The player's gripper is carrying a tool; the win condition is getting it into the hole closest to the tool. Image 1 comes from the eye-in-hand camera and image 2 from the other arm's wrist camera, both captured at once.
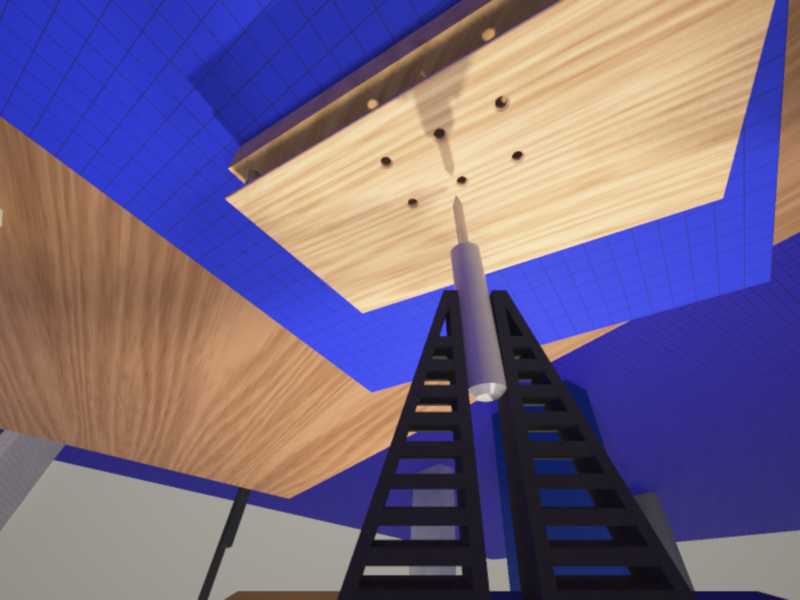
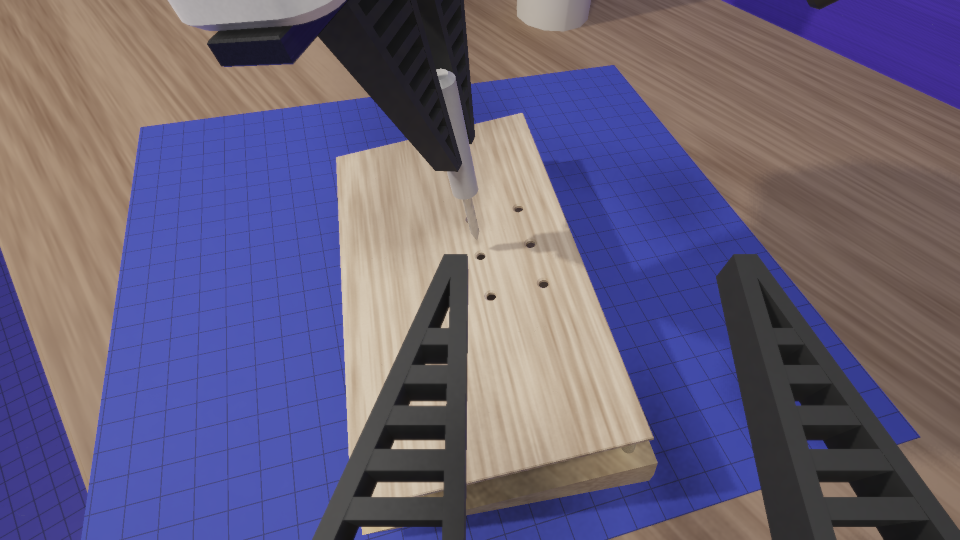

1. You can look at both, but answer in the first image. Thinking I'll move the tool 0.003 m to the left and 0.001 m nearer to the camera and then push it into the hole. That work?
No. That move goes the wrong way. Move the tool 0.003 m to the right and 0.001 m nearer to the camera. Then slide it straight in.

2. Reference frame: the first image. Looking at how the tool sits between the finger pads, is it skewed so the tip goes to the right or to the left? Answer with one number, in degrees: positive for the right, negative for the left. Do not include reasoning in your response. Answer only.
-1
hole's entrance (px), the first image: x=461, y=181
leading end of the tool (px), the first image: x=456, y=195
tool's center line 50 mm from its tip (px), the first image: x=472, y=298
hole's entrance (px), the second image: x=480, y=255
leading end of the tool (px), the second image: x=476, y=240
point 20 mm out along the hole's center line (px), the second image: x=473, y=224
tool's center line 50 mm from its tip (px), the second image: x=456, y=151
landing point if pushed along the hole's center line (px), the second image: x=479, y=249
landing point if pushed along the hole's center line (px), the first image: x=454, y=185

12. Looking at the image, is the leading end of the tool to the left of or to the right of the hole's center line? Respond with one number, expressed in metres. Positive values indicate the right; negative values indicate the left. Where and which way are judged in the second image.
0.000
